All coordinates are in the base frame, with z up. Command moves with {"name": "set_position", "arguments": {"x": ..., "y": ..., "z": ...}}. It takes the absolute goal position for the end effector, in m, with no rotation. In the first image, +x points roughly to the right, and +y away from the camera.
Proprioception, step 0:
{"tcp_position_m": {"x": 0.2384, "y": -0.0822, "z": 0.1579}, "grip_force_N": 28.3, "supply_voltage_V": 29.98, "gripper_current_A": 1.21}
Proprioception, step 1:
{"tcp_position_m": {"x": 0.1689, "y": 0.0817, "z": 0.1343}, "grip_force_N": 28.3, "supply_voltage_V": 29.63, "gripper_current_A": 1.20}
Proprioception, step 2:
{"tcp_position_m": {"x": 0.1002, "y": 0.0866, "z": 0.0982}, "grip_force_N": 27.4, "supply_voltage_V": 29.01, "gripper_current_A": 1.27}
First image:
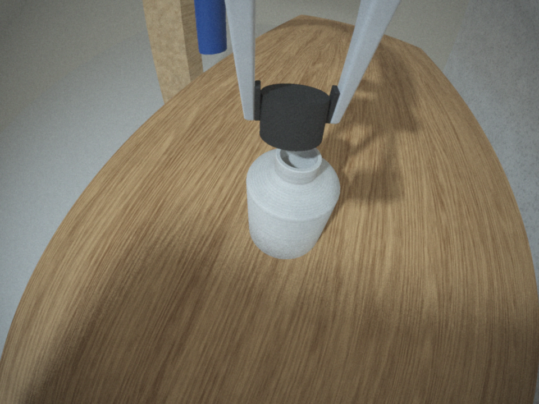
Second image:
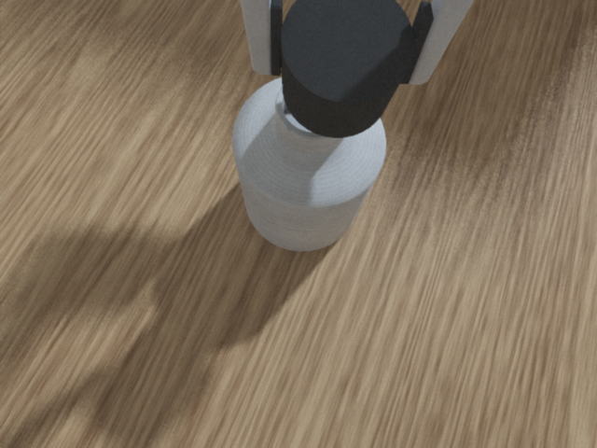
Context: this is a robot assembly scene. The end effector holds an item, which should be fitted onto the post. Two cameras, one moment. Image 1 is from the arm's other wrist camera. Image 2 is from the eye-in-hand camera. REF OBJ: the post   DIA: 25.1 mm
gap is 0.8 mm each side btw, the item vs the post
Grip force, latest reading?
27.4 N

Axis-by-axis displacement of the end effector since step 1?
{"x": -0.0687, "y": 0.0049, "z": -0.0361}

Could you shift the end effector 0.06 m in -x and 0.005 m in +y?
{"name": "set_position", "arguments": {"x": 0.0402, "y": 0.0916, "z": 0.0982}}
